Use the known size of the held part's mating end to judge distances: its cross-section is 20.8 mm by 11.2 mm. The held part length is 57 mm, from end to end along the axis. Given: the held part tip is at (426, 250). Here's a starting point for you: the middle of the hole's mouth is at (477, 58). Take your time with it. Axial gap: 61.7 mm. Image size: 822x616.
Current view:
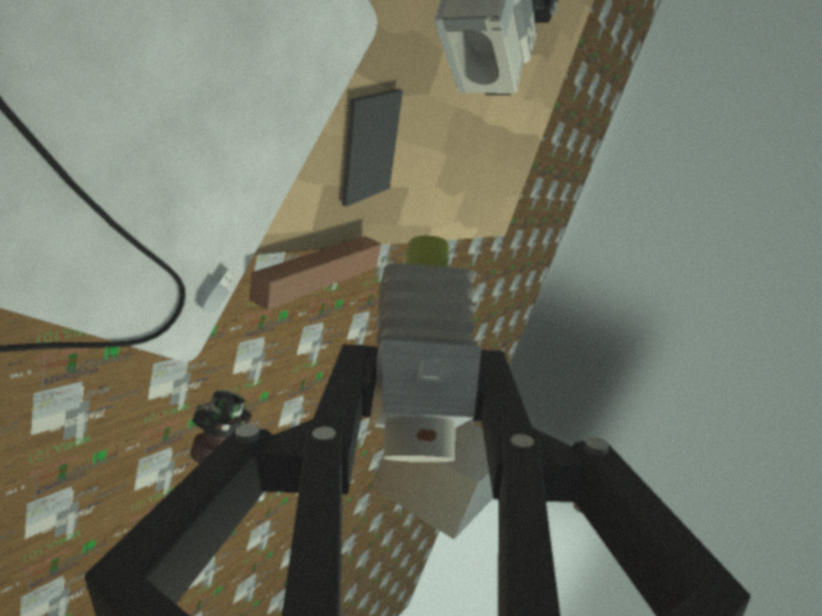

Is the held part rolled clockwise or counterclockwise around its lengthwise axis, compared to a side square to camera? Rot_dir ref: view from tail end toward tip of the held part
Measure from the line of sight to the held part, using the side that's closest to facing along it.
Clockwise

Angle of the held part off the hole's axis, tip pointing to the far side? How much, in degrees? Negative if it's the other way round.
-1

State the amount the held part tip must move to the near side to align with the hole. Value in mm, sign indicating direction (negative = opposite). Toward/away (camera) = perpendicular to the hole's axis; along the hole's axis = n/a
2

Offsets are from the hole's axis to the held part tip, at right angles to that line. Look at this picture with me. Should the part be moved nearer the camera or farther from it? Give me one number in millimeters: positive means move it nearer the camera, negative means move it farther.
+2 mm

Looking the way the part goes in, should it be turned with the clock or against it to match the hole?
Against it

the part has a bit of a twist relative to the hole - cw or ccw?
cw

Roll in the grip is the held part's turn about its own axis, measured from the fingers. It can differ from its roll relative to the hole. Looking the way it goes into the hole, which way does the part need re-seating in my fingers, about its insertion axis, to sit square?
Counterclockwise

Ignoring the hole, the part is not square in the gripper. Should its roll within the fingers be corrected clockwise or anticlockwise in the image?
Anticlockwise
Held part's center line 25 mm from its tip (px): (422, 337)
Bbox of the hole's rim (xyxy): [454, 29, 499, 84]
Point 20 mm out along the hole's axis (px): (461, 116)
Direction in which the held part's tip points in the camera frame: [0.03, -0.98, 0.18]
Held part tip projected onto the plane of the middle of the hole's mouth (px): (478, 63)
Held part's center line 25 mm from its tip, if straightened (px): (402, 334)
